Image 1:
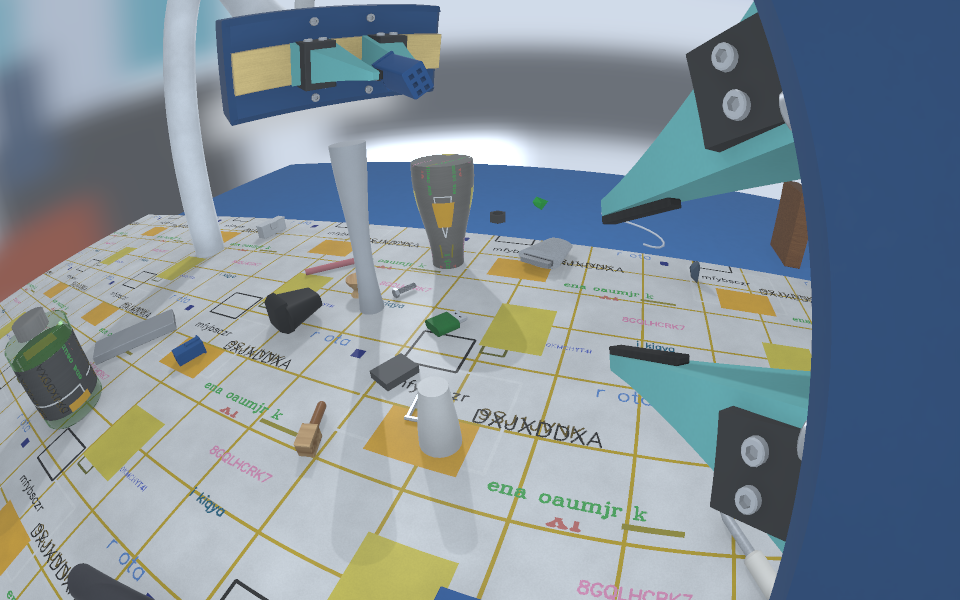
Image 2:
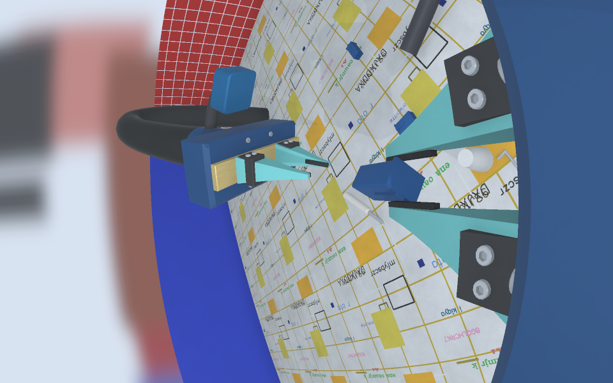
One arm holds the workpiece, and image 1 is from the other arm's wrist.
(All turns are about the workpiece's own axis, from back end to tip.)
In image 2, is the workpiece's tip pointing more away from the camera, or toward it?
Away
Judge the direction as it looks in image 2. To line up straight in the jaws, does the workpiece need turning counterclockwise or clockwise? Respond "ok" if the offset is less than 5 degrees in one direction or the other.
Counterclockwise
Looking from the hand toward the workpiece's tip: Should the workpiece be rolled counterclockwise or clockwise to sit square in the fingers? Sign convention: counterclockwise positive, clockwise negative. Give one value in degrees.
31
